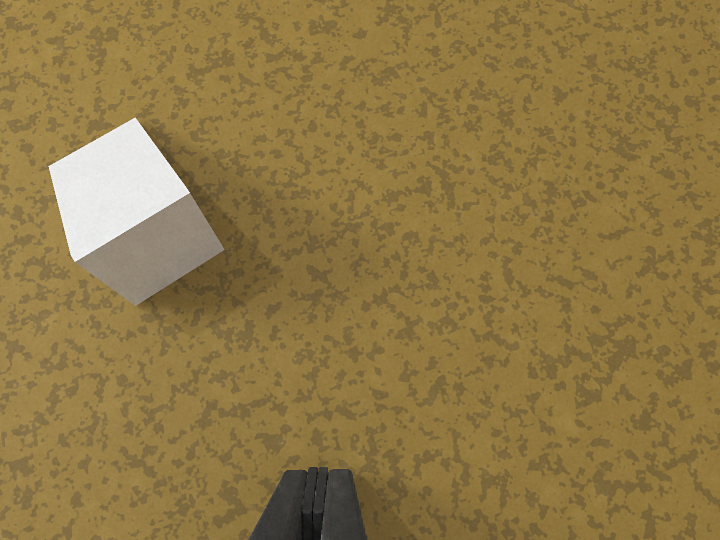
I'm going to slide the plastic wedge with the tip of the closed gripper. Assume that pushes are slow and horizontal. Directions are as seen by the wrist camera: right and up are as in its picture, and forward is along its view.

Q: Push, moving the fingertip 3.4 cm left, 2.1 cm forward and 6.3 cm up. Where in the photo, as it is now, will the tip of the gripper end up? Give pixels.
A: (204, 244)

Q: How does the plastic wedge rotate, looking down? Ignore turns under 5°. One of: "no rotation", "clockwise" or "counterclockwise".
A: counterclockwise
